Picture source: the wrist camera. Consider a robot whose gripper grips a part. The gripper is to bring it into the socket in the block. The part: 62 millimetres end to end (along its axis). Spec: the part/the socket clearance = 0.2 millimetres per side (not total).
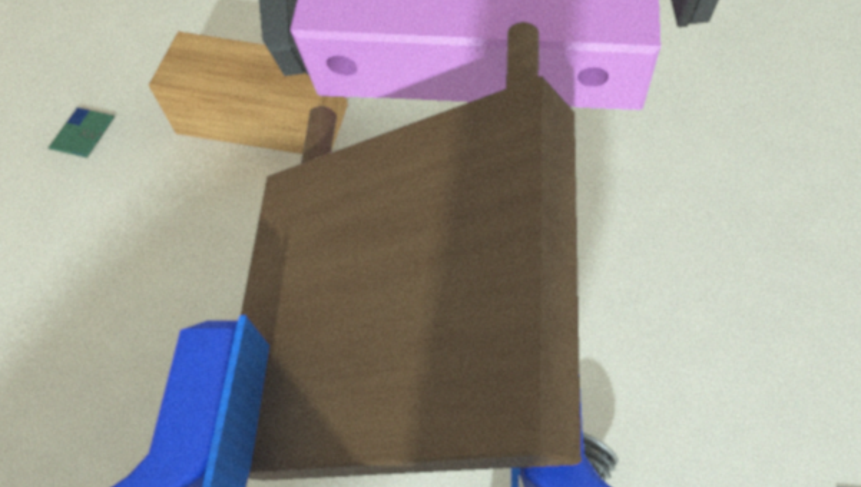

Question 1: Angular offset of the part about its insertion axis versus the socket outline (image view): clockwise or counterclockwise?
counterclockwise
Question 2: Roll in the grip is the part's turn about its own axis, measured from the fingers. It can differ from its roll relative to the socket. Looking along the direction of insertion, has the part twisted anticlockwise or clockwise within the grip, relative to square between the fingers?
anticlockwise
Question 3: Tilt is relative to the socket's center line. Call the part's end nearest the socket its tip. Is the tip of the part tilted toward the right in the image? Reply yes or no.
no
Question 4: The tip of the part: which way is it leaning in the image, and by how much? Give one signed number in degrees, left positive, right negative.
2.0°
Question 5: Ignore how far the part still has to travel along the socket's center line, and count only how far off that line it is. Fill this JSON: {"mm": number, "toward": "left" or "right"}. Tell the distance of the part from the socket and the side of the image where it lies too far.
{"mm": 8.4, "toward": "left"}
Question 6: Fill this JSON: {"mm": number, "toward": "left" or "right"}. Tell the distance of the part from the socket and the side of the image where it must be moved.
{"mm": 8.4, "toward": "right"}
